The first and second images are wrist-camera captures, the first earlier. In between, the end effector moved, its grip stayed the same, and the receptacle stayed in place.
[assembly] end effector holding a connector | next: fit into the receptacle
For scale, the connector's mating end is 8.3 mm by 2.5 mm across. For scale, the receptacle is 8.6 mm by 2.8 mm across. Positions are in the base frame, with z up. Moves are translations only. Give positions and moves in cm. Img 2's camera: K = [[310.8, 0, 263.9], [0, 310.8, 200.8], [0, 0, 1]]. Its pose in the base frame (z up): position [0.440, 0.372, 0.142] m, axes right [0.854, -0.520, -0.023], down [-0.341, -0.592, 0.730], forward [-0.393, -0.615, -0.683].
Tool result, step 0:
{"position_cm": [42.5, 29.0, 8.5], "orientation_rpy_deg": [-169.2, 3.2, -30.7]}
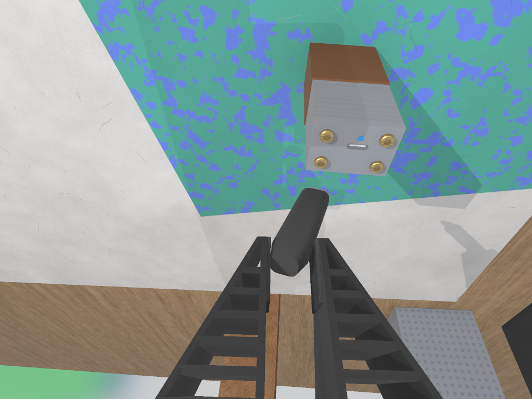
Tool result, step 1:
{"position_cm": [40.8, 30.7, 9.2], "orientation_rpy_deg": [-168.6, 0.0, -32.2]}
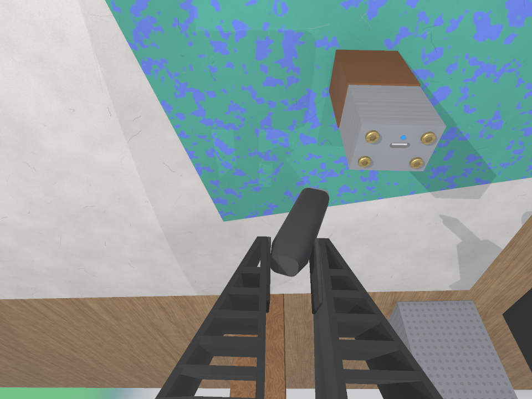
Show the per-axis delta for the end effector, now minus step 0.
[-1.7, 1.7, 0.7]

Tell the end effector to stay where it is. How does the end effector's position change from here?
[0.0, 0.0, 0.0]

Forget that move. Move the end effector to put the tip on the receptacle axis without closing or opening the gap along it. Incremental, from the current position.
[3.4, -1.6, 0.0]
